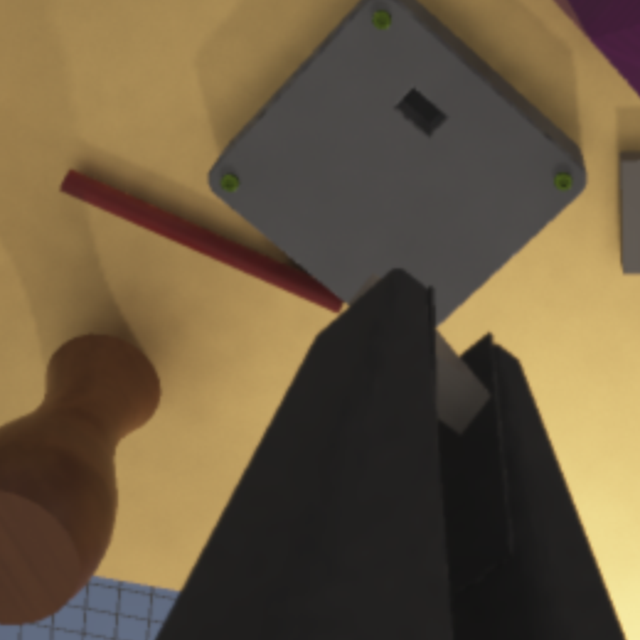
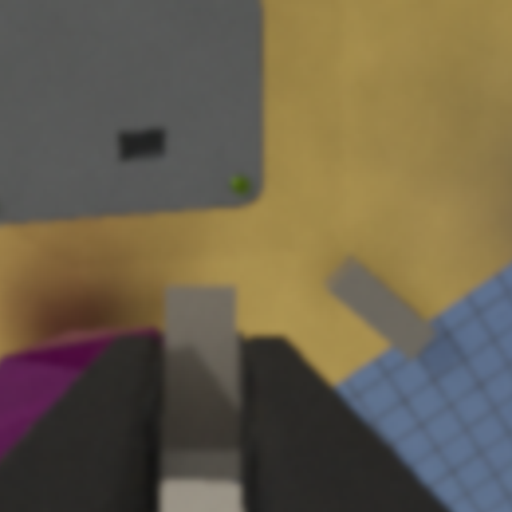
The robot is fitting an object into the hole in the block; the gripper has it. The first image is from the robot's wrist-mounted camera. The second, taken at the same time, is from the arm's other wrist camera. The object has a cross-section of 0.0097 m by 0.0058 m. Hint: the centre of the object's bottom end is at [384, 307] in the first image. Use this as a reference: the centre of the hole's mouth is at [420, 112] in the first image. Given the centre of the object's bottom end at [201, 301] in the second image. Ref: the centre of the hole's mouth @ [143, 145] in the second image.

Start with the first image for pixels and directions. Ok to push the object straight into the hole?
No. Swing the object's rear end 18° left and 13° away from the camera, pivoting on its tip. Then guide it straight in.
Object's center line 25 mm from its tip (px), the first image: [435, 378]
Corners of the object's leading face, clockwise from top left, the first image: [372, 272], [421, 310], [396, 341], [347, 304]
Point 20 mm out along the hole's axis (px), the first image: [414, 144]
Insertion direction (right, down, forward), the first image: [0.06, -0.30, 0.95]
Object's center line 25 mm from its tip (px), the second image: [201, 437]
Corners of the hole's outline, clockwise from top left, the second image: [118, 133], [166, 130], [167, 158], [120, 161]
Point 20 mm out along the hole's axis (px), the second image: [153, 172]
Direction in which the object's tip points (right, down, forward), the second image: [0.00, -0.72, 0.70]
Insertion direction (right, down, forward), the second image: [-0.14, -0.42, 0.90]
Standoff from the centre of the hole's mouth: 85.4 mm
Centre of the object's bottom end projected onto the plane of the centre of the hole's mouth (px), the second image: [143, 145]
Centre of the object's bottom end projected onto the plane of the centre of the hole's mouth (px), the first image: [420, 112]

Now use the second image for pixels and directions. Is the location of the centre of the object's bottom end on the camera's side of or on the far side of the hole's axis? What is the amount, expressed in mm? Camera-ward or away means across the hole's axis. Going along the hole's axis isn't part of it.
0.0 mm
